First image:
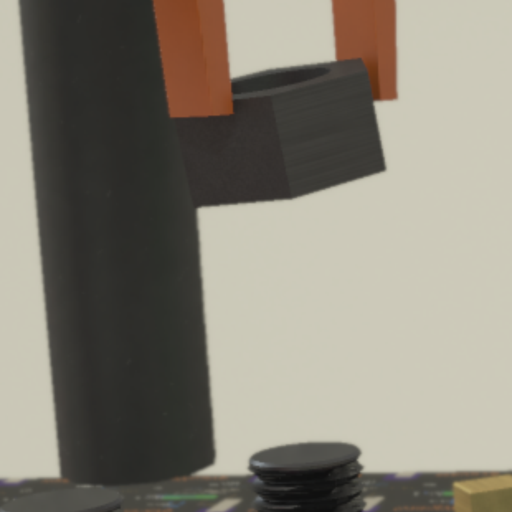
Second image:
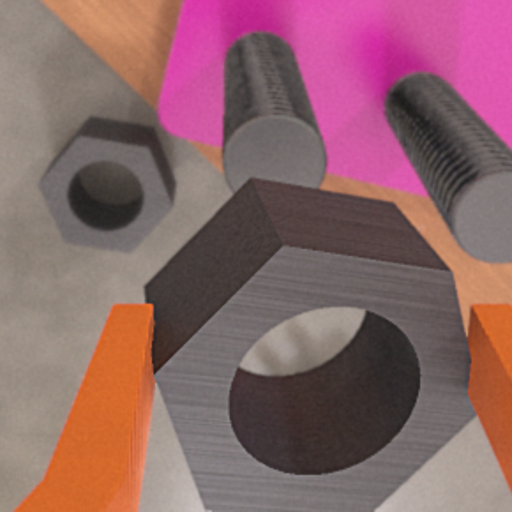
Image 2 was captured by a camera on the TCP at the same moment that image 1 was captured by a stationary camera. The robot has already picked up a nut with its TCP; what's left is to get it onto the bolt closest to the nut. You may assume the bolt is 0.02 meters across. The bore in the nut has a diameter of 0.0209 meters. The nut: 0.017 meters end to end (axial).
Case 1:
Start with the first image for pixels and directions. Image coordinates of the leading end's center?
x=289, y=180
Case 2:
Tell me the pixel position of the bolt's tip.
x=304, y=452
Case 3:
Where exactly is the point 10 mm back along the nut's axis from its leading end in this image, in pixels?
x=277, y=122
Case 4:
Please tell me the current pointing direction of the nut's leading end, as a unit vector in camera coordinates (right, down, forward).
[0.17, 0.96, 0.23]
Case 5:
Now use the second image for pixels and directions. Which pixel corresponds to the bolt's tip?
x=274, y=165
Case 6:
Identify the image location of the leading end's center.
x=287, y=304
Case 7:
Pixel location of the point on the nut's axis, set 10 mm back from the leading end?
x=308, y=353
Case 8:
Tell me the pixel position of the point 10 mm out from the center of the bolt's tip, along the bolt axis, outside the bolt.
x=278, y=187
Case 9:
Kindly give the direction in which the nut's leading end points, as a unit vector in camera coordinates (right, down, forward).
[-0.17, -0.29, 0.94]
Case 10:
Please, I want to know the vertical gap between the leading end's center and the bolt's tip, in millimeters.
46.5 mm
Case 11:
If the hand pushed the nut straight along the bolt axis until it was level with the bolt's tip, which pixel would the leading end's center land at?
x=269, y=162
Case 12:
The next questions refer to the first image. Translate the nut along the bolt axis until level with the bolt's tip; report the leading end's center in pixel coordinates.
x=310, y=451
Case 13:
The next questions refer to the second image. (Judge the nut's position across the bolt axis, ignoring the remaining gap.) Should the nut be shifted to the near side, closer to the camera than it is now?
No
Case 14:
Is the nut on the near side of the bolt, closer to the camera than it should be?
Yes
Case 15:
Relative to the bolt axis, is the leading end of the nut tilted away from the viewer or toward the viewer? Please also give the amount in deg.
toward, 2°
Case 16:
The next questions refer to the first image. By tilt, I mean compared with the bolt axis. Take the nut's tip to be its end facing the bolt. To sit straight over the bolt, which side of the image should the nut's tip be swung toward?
Left
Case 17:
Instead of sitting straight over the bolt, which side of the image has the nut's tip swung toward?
Right
